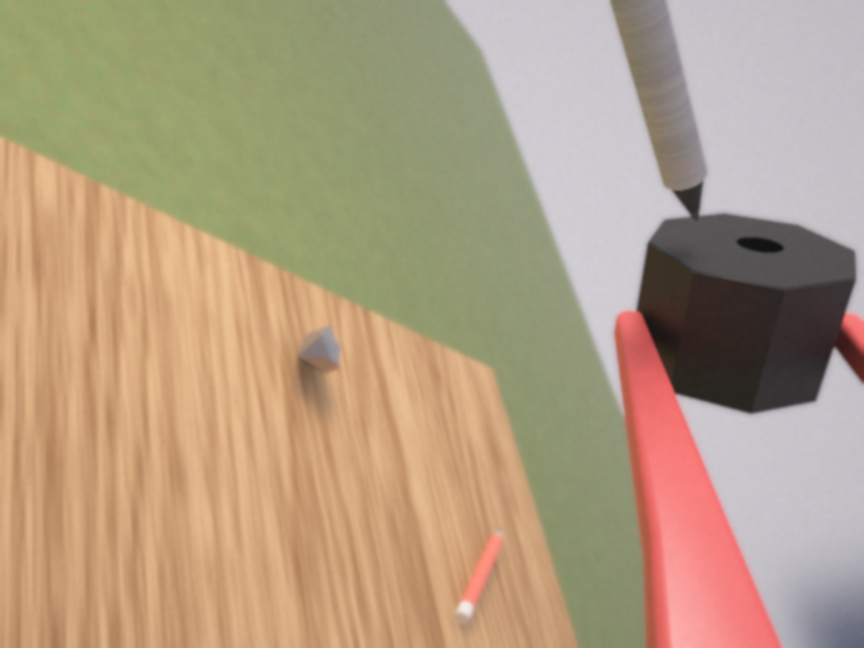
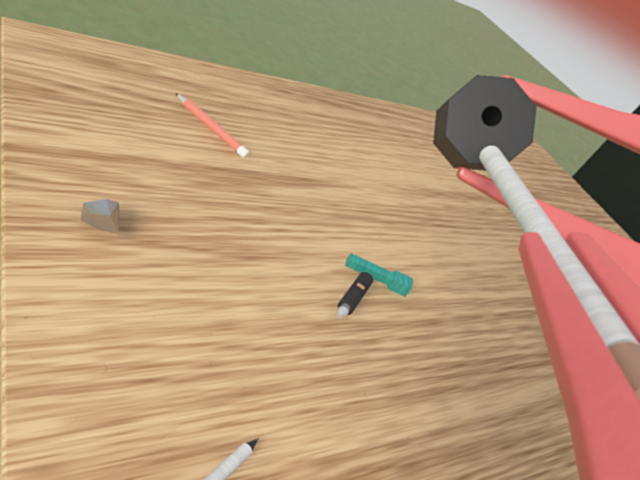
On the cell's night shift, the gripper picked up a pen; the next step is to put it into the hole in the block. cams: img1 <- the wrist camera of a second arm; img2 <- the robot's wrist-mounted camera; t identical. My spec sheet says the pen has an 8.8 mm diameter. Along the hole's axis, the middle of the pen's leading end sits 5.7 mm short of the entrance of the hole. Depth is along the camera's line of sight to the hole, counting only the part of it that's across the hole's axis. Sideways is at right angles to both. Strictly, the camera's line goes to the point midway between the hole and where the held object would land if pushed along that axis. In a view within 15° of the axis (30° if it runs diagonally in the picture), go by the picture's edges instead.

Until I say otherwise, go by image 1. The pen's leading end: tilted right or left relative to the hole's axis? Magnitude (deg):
Right, 19 degrees
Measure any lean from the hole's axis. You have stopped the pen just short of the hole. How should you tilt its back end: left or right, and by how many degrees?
Right, 19°
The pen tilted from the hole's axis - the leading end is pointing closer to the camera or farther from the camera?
Farther
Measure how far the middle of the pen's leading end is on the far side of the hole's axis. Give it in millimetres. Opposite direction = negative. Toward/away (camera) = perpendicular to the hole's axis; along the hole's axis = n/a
-6.8
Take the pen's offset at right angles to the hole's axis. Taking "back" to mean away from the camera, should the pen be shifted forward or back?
back
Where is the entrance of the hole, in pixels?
(759, 244)
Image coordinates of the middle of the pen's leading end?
(696, 219)
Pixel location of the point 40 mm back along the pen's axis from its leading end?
(649, 42)
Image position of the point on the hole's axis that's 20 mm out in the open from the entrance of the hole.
(783, 151)
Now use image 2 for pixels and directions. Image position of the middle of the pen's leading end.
(483, 146)
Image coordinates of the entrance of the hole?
(491, 116)
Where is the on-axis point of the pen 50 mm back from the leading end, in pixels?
(517, 197)
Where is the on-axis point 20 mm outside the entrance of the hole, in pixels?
(506, 107)
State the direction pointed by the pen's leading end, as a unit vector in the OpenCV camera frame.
[0.03, -0.53, 0.85]
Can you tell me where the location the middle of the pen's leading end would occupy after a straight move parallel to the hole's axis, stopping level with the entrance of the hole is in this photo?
(480, 147)
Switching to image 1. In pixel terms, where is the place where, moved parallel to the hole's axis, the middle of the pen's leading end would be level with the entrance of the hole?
(691, 245)
